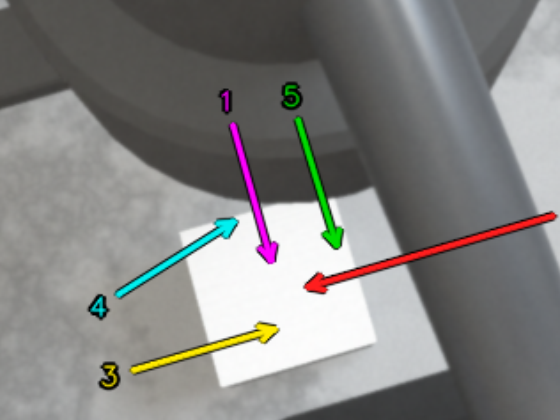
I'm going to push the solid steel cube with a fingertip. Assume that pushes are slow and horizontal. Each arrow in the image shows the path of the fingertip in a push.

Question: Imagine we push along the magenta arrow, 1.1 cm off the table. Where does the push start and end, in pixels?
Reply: From (233, 125) to (271, 260)

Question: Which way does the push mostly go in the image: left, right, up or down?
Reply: down

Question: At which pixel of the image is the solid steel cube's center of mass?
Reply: (279, 292)

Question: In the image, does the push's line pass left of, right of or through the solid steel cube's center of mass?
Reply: Through it

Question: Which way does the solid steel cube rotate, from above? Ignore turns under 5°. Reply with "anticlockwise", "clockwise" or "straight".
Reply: straight
